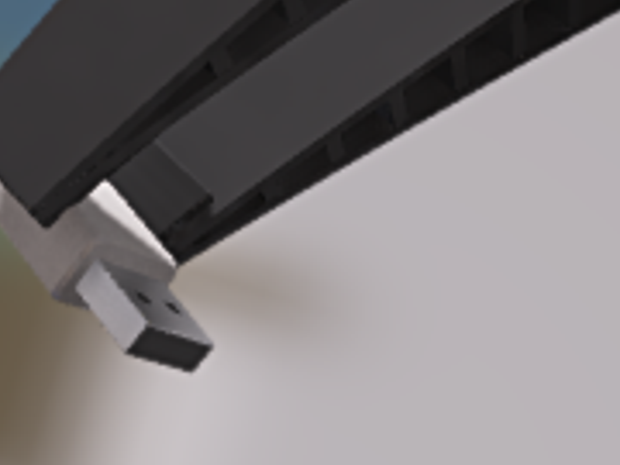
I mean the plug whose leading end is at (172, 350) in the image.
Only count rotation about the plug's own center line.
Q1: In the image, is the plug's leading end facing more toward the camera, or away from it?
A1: Toward
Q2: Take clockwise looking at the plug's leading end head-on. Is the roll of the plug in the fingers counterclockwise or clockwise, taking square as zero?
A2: Counterclockwise
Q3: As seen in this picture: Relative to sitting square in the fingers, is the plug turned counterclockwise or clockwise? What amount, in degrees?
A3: 24° counterclockwise
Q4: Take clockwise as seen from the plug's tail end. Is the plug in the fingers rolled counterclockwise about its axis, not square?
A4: No
